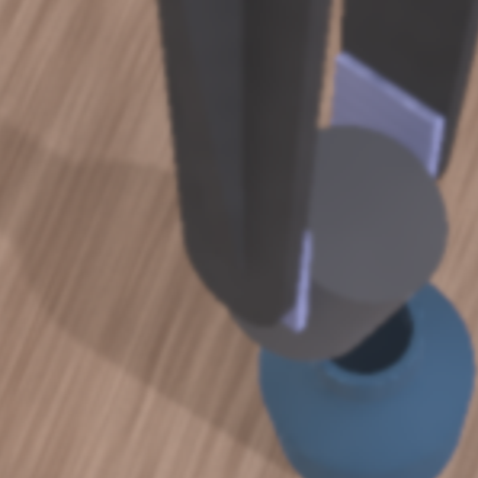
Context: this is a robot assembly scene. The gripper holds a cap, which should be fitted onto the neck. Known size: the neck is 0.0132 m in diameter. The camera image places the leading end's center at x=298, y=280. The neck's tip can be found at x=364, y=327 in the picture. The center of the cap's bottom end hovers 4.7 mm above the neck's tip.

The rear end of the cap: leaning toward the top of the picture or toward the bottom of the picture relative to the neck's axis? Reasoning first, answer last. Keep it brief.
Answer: Leading end at x=298, y=280
10 mm back along its center line: x=330, y=245
If it were straight, that would be at x=293, y=254
The difference has a component of 10.7 px toward the top of the picture
At about 9.5 px/mm, that's 10.7 / 9.5 = 1.1 mm
Its rear end leans asin(1.1 / 10) = 6° that way, so its leading end points toward the bottom of the picture
Final answer: Up
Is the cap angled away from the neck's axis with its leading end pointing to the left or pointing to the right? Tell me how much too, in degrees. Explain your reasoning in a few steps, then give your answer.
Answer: Leading end at x=298, y=280
10 mm back along its center line: x=330, y=245
If it were straight, that would be at x=293, y=254
The difference has a component of 37.1 px to the right
At about 9.83 px/mm, that's 37.1 / 9.83 = 3.8 mm
Its rear end leans asin(3.8 / 10) = 22° that way, so its leading end points to the left
Final answer: Left, 22°
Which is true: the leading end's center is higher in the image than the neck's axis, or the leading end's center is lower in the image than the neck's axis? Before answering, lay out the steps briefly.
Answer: Leading end at x=298, y=280, neck at x=364, y=327
Gap along the axis ≈ 4.7 mm
Pushed straight on, it lands at x=300, y=291
Its miss has a component of 35.3 px toward the top of the picture
Scale that way ≈ 8.8 px/mm
Offset = 35.3 / 8.8 = 4.0 mm
Final answer: Higher
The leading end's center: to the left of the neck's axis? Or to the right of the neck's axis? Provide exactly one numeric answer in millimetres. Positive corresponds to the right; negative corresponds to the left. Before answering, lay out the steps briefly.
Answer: Leading end at x=298, y=280, neck at x=364, y=327
Gap along the axis ≈ 4.7 mm
Pushed straight on, it lands at x=300, y=291
Its miss has a component of 64.4 px to the left
Scale that way ≈ 9.05 px/mm
Offset = 64.4 / 9.05 = 7.1 mm
Final answer: -7.1
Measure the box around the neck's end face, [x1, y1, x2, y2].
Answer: [305, 269, 424, 385]
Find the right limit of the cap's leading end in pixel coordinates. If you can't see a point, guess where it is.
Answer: x=378, y=293
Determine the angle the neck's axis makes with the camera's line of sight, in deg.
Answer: 14°
